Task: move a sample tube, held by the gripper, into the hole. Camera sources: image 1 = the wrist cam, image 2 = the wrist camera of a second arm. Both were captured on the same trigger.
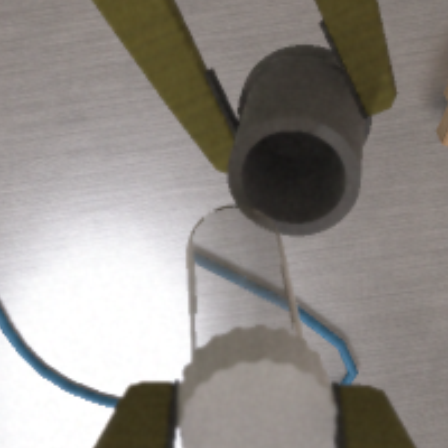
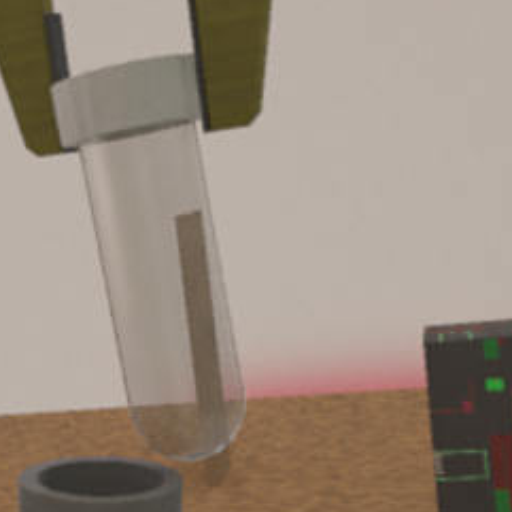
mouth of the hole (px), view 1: (293, 178)
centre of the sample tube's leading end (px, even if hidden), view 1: (232, 231)
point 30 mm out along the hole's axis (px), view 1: (277, 265)
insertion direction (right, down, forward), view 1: [0.12, -0.41, 0.90]
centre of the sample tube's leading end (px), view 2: (197, 456)
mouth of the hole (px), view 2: (100, 477)
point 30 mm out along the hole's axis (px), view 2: (101, 278)
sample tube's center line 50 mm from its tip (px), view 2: (135, 132)
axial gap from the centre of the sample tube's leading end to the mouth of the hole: 0.0021 m
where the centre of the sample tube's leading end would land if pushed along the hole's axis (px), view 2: (196, 469)
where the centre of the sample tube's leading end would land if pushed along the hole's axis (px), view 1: (233, 225)

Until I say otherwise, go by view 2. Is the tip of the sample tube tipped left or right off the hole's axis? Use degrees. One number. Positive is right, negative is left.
11.5

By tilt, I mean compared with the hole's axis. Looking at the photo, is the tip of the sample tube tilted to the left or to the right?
To the right.

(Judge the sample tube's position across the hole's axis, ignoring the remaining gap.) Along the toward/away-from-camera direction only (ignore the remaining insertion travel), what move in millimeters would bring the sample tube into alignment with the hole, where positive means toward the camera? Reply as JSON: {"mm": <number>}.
{"mm": 5.6}

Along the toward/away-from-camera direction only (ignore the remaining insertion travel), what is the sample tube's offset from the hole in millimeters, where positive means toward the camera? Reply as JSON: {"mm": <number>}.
{"mm": -5.6}

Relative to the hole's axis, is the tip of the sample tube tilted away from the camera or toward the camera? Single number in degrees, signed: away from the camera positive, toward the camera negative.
-1.5

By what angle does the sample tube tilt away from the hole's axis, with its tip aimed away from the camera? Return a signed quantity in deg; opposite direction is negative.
-1.5
